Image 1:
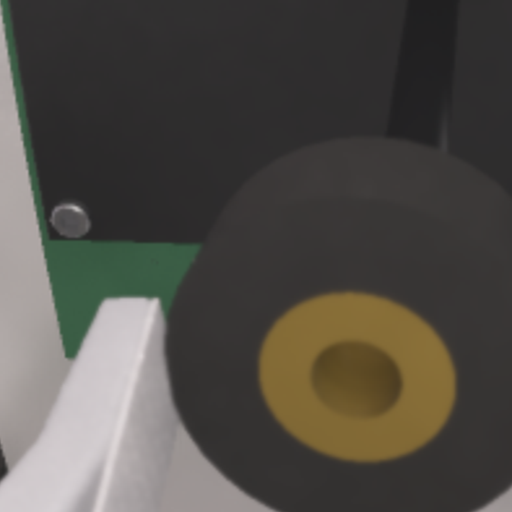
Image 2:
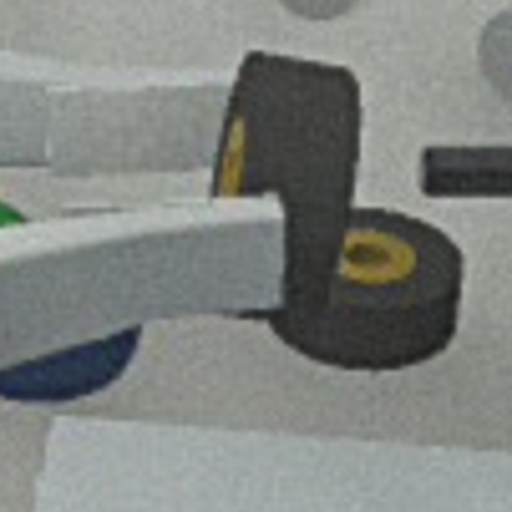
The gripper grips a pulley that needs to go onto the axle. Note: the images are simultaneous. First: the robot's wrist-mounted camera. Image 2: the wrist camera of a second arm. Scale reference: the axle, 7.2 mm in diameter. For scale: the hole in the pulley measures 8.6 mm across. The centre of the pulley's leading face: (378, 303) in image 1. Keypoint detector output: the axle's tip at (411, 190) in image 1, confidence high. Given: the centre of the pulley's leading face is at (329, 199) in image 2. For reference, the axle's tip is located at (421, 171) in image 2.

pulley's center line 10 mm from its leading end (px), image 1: (363, 355)
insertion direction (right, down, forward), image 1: [0.02, -0.70, 0.72]
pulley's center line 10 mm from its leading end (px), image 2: (259, 187)
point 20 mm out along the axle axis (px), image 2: (279, 171)
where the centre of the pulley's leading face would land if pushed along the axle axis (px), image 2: (414, 199)
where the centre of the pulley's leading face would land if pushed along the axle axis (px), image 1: (387, 233)
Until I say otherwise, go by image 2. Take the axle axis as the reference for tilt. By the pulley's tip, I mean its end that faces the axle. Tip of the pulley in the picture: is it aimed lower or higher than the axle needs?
lower
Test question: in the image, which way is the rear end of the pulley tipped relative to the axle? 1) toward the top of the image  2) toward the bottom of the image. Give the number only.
1
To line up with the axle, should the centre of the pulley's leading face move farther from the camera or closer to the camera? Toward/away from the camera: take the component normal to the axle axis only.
closer
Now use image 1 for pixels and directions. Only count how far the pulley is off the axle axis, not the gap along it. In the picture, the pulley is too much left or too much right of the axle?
Too much left
